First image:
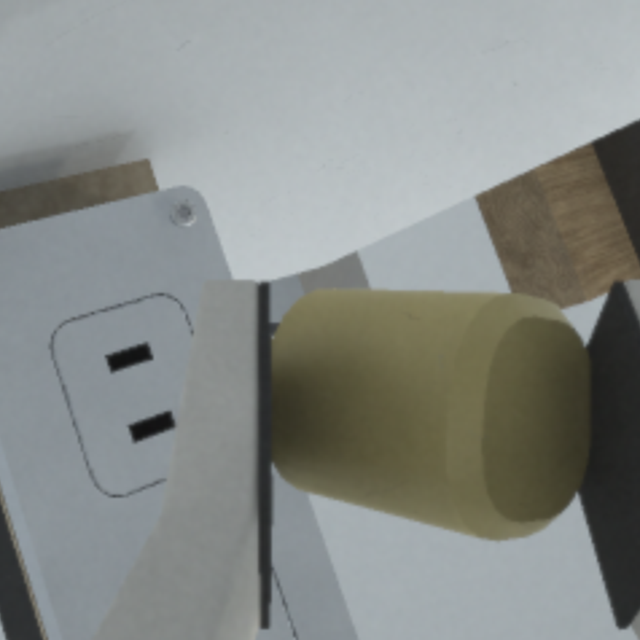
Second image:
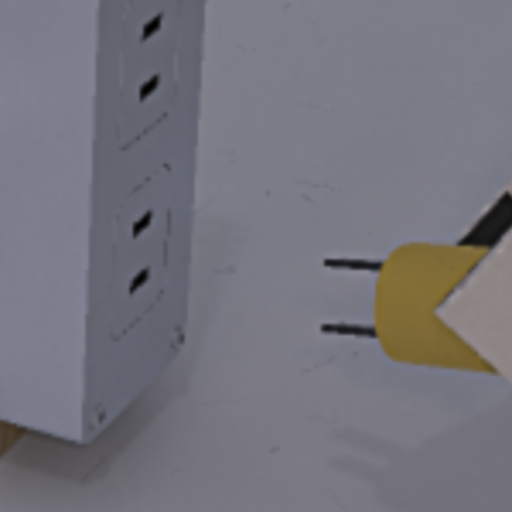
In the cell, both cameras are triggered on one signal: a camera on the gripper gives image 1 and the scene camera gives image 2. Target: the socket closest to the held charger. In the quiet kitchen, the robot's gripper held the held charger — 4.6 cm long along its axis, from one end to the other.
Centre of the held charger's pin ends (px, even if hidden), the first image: (221, 373)
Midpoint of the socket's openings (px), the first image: (141, 391)
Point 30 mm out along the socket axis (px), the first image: (191, 370)
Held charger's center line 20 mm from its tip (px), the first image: (333, 389)
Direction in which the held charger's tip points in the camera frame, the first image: [-0.68, 0.00, 0.74]
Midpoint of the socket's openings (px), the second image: (140, 252)
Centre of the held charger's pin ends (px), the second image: (332, 294)
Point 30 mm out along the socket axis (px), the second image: (277, 289)
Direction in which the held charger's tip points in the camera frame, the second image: [-0.75, -0.08, 0.66]
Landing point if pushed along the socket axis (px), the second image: (141, 243)
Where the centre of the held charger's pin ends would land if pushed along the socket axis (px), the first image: (144, 402)
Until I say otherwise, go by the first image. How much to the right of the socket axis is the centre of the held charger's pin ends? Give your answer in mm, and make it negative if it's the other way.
0.6
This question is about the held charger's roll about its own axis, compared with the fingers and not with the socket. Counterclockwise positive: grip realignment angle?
+7°
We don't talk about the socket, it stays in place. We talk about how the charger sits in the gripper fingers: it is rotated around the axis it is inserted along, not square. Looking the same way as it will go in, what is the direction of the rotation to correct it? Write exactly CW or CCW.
CCW
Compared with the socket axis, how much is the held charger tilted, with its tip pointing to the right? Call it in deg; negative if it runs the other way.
-22
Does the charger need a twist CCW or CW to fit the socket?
It needs a 20° twist CCW.
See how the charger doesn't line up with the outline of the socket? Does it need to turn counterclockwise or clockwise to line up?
counterclockwise
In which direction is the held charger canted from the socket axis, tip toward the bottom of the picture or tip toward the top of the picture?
Up
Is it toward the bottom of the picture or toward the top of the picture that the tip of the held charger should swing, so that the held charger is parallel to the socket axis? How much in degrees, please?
11 degrees down
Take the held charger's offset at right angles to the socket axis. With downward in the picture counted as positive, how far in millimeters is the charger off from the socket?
+1.8 mm
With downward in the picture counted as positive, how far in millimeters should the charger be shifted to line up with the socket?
-1.8 mm
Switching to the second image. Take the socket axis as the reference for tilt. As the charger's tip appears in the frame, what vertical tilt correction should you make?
Tip tilted up
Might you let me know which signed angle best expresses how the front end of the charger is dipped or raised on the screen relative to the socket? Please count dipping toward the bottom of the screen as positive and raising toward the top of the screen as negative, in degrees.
+7°
